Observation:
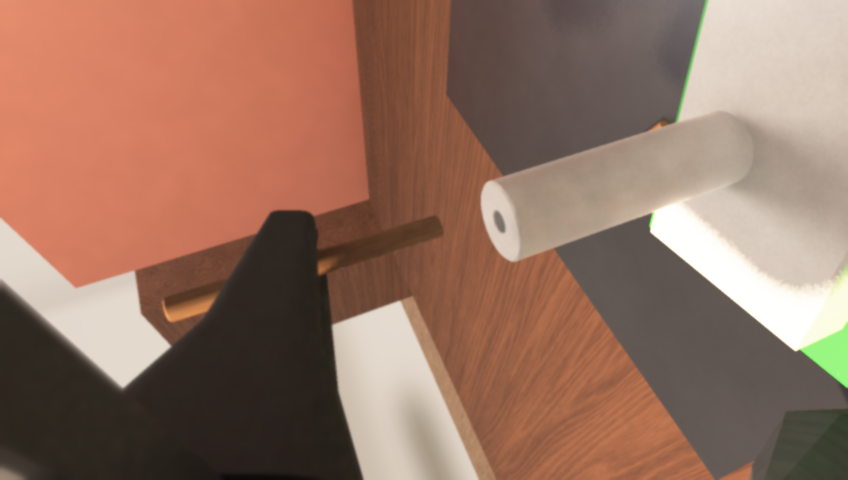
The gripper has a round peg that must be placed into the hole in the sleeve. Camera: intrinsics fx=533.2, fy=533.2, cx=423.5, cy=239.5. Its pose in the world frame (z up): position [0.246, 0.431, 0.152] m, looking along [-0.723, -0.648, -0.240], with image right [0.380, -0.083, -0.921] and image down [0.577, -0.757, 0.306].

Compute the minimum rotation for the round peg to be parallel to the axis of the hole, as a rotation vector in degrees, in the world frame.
[1, 0, 0]
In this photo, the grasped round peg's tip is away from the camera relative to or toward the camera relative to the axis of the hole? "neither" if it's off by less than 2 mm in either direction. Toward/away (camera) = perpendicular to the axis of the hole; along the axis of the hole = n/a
neither
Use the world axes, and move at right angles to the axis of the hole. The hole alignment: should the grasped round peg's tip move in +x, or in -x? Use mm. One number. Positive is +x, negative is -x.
2.1
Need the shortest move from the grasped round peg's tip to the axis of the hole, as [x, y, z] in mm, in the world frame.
[2.1, -2.0, 0.0]
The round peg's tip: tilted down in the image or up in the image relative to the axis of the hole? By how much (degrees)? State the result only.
Down, 0.9 degrees
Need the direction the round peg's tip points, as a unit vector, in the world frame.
[0.00, -0.02, -1.00]
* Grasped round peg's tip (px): (438, 225)
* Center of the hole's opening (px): (499, 222)
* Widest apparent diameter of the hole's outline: 24 px
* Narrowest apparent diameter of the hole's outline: 9 px
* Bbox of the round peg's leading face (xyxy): [434, 214, 443, 236]
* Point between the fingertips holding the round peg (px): (300, 240)
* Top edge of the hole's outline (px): (495, 210)
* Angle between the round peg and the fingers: 67.4 degrees
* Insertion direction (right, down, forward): [0.92, -0.31, 0.24]
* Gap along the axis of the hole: 11.1 mm
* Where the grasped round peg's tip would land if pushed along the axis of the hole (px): (493, 207)
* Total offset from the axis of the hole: 2.9 mm
